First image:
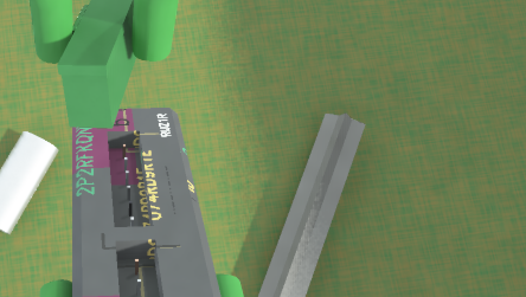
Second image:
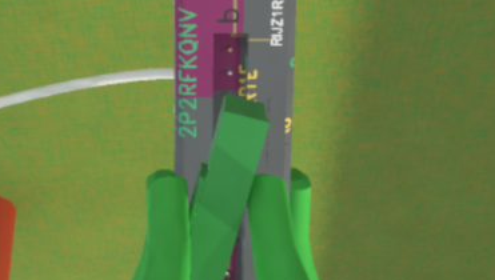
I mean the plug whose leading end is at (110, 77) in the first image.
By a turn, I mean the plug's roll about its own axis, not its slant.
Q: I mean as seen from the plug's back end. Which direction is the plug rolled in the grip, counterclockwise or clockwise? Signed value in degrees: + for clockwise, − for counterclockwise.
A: +14
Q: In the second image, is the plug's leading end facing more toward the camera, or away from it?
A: Away
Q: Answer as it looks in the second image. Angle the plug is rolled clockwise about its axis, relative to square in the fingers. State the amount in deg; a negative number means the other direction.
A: +14
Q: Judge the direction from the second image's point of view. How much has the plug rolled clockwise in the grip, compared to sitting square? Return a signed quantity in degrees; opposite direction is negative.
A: +14
